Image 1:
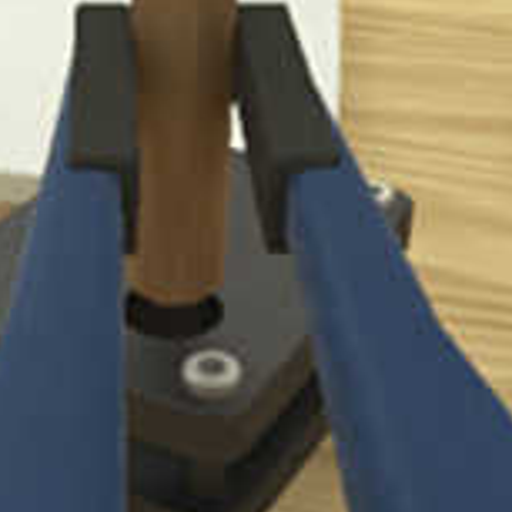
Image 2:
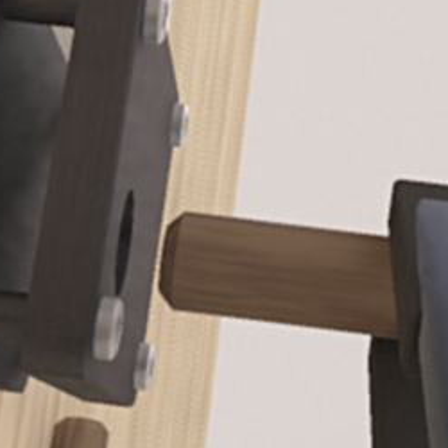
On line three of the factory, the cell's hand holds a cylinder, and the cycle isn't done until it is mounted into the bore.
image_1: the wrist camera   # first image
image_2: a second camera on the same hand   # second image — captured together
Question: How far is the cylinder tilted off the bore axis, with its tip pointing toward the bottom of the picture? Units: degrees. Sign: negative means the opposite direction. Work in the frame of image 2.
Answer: 0
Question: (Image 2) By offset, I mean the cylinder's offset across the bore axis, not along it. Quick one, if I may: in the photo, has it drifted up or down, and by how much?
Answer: Down, 1 mm
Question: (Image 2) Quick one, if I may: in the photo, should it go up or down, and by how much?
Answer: Up, 1 mm
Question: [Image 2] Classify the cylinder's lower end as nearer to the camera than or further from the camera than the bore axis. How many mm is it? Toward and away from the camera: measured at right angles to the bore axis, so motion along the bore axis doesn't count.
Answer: Nearer, 2 mm
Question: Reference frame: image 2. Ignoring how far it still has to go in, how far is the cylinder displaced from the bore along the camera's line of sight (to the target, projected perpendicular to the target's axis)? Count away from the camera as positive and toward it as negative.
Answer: -2 mm
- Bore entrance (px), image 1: (171, 309)
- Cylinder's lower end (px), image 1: (174, 288)
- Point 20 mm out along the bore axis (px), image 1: (177, 154)
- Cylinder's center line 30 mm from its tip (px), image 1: (183, 37)
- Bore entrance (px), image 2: (124, 243)
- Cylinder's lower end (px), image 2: (163, 258)
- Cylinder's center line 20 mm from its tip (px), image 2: (350, 281)
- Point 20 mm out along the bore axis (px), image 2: (307, 266)
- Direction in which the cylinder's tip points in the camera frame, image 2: [-0.99, -0.12, 0.05]
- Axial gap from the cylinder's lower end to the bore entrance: 5 mm
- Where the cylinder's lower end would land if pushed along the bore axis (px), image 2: (120, 253)
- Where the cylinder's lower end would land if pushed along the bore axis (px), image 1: (173, 322)
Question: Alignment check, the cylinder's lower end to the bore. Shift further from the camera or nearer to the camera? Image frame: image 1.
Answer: Further
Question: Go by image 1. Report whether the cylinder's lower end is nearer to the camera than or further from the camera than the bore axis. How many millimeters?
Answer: Nearer, 3 mm
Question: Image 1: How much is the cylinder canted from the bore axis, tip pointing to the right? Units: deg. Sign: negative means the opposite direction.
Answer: 0
